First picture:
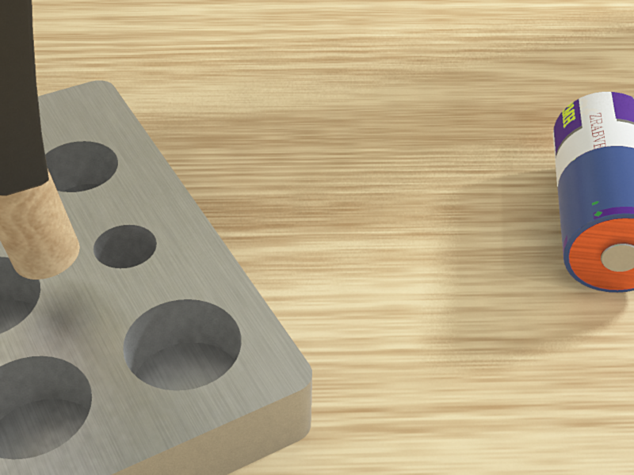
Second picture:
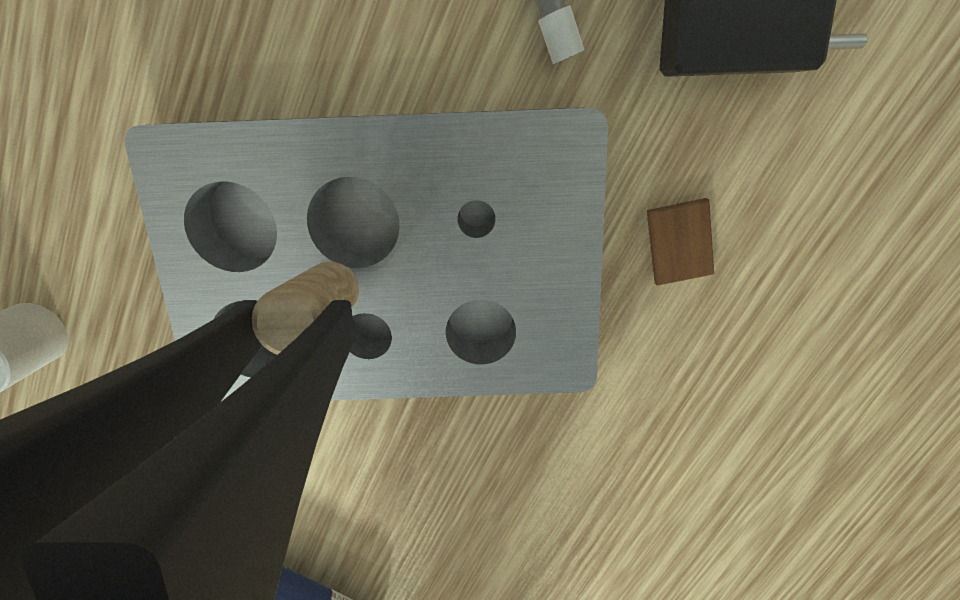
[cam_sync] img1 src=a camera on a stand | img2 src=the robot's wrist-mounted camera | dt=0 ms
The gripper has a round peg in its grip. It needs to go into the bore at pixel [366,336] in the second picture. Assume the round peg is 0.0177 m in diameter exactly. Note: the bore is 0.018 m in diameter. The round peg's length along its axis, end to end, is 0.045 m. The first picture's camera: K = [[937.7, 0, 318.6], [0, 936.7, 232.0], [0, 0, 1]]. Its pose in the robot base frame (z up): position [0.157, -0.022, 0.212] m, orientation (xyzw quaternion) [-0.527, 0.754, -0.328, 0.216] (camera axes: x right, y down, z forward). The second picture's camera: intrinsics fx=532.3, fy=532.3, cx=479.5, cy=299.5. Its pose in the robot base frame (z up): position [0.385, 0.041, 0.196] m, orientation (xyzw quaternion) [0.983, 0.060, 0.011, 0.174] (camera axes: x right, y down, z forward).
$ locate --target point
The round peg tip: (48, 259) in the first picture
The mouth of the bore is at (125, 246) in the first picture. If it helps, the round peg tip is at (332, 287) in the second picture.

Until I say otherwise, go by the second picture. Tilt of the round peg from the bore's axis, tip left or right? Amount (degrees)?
left, 1°
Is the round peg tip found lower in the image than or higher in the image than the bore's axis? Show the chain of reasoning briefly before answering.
Tip at (332, 287), bore at (366, 336)
Gap along the axis ≈ 11.1 mm
Pushed straight in, it lands at (341, 277)
Its miss has a component of 59.6 px up in the image
Scale that way ≈ 2.68 px/mm
Offset = 59.6 / 2.68 = 22.2 mm
Answer: higher
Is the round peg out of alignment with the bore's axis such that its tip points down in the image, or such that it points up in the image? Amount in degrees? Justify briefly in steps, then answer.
Tip at (332, 287)
30 mm back along its center line: (304, 309)
If it were straight, that would be at (304, 323)
The difference has a component of 13.5 px up in the image
At about 3.48 px/mm, that's 13.5 / 3.48 = 3.9 mm
Its tail end leans asin(3.9 / 30) = 7° that way, so its tip points down in the image
Answer: down, 7°
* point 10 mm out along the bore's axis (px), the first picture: (120, 220)
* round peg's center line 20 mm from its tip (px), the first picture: (23, 205)
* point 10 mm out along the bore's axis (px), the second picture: (360, 348)
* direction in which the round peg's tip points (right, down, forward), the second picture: [-0.02, -0.22, 0.98]
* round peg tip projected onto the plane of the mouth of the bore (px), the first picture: (56, 287)
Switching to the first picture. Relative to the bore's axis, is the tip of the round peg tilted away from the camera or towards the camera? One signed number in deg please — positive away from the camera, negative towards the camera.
0
